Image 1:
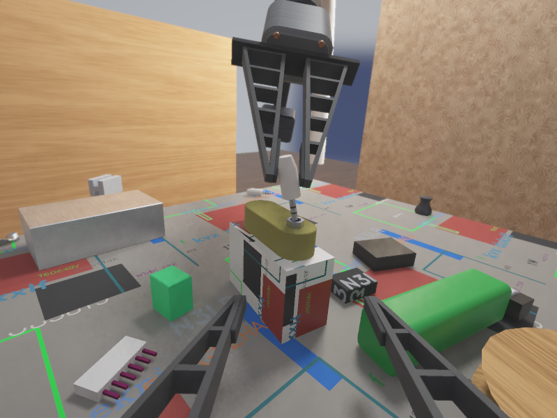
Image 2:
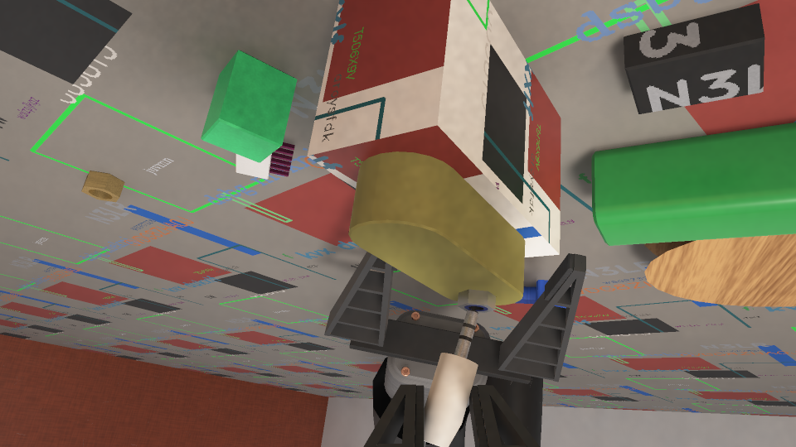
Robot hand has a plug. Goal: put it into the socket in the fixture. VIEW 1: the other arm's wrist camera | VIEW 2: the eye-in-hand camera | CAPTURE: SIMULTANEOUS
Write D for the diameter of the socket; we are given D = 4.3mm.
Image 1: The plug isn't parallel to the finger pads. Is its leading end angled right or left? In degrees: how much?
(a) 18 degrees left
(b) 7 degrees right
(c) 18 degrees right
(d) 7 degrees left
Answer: c

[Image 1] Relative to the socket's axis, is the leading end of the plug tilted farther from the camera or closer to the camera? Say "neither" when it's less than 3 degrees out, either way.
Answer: neither

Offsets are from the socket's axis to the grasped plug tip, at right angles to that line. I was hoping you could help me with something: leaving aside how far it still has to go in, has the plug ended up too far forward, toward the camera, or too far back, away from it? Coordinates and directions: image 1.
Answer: forward

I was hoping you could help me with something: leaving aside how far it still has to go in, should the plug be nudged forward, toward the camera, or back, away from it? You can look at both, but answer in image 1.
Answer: back

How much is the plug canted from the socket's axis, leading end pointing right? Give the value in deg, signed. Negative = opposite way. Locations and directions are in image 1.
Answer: 12
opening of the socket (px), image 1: [295, 219]
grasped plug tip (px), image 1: [295, 220]
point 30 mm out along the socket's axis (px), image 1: [299, 167]
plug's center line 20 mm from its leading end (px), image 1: [289, 186]
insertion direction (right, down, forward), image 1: [-0.05, 0.94, 0.33]
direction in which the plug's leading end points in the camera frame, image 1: [0.16, 0.93, 0.33]
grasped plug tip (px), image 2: [473, 311]
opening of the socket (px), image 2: [476, 308]
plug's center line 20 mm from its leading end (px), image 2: [453, 381]
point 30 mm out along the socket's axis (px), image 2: [468, 422]
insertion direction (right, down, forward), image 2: [0.12, -0.92, 0.37]
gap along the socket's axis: 0.4 mm
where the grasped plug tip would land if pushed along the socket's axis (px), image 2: [473, 309]
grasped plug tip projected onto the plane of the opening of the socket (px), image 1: [295, 220]
